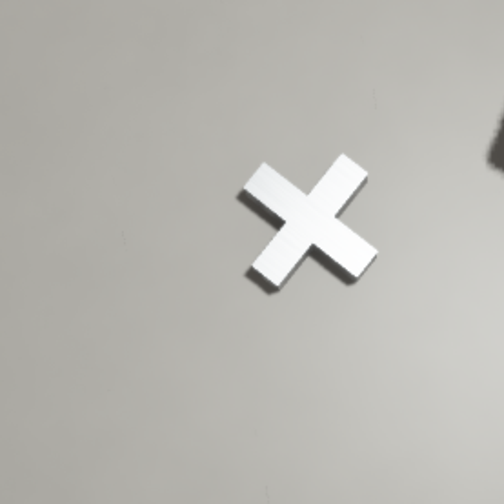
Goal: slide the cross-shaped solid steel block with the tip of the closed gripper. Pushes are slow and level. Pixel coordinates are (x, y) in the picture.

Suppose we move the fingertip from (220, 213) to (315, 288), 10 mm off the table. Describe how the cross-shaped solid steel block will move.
It slides, and turns counterclockwise by about 55° (seen from above).
